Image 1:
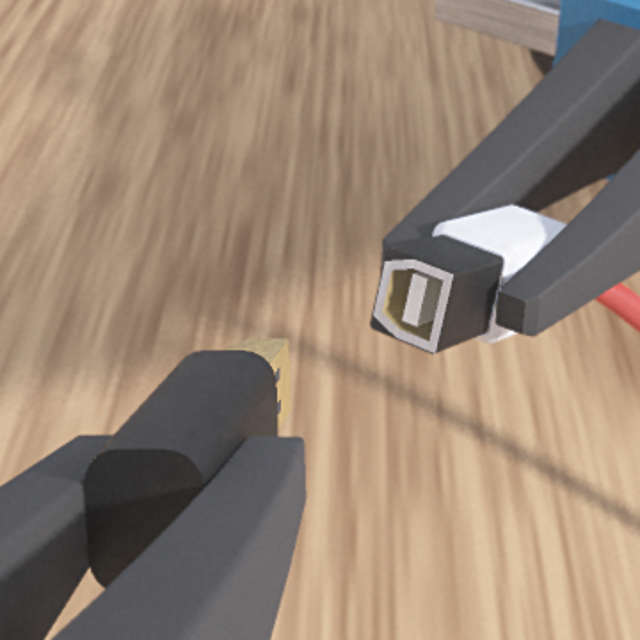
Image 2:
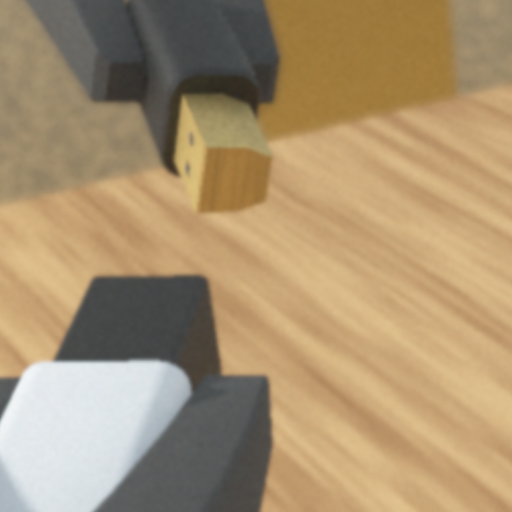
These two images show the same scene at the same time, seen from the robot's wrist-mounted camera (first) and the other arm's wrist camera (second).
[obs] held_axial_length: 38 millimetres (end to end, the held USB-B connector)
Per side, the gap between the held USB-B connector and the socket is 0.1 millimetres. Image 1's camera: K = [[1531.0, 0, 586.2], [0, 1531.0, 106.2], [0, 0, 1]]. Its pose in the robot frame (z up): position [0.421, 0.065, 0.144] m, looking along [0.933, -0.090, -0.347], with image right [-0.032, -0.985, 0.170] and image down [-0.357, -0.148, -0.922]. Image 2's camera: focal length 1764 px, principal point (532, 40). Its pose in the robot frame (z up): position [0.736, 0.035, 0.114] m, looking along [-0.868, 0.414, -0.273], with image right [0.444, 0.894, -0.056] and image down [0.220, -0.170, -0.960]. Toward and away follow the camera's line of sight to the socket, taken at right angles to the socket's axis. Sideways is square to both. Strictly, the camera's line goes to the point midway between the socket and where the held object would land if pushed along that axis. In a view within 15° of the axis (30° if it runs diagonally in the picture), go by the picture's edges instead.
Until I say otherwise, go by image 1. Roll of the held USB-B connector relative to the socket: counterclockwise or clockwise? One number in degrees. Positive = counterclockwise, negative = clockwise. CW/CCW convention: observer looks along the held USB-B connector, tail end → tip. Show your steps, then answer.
Across its tip, its midline runs from (223, 373) to (290, 373)
Matched to the socket, that would run from (224, 365) to (289, 381)
So it's rolled about 14° counterclockwise
So: 14

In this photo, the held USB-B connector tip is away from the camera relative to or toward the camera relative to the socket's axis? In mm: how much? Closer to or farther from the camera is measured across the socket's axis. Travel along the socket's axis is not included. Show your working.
Image 1: tip at (257, 373), socket at (411, 301)
Image 2: tip at (235, 179), socket at (157, 328)
Let g be the gap along the axis, d the offset away from image 1's camera, and s the offset downward in image 1
s ≈ 2.1 mm
In image 1 it looks 18.3 mm out along the axis: 0.55 g + 0.84 d - 0.01 s = 18.3
In image 2 it looks 16.7 mm out along the axis: 0.62 g - 0.14 d - 0.77 s = 16.7
Solving: g = 30.0 mm, d = 2.1 mm
So: 2.1 mm away

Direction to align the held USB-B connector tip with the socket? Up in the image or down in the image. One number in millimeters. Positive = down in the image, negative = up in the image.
-2.1

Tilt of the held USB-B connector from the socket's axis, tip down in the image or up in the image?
Up

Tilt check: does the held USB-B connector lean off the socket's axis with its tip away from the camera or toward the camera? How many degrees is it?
20 deg away

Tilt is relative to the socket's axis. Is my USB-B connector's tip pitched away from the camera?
Yes.
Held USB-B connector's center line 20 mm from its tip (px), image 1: (206, 441)
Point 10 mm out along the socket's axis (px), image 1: (367, 315)
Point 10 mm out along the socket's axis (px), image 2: (183, 263)
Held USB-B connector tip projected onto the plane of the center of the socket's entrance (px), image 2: (168, 356)
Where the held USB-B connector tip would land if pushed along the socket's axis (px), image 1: (402, 322)

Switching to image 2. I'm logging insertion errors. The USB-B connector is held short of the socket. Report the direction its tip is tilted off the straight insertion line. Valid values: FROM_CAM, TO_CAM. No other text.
TO_CAM

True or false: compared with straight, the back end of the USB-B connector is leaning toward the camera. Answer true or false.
false
